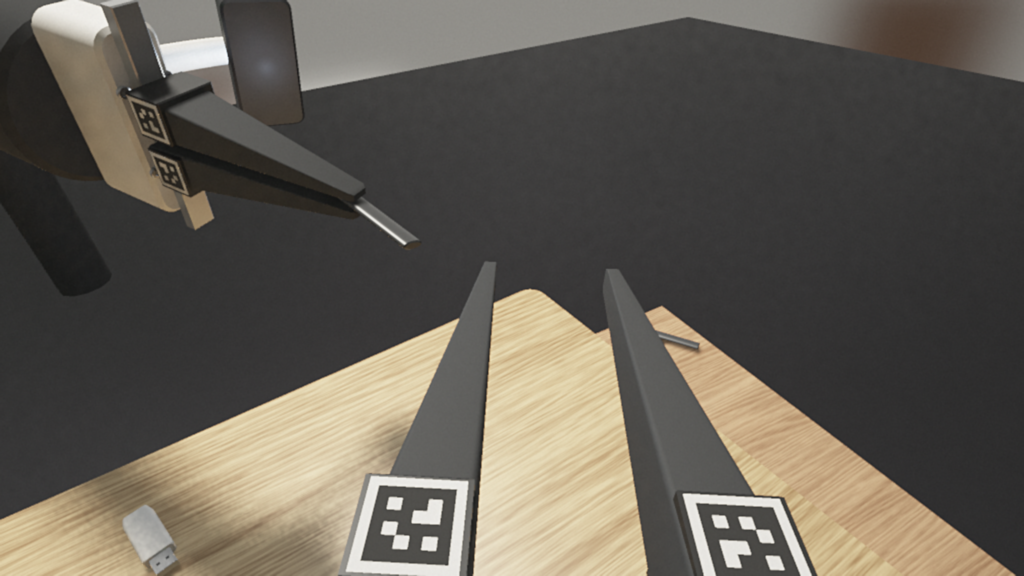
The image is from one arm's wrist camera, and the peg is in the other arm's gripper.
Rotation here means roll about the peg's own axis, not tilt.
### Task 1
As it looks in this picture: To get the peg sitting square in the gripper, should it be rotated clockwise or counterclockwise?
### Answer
counterclockwise
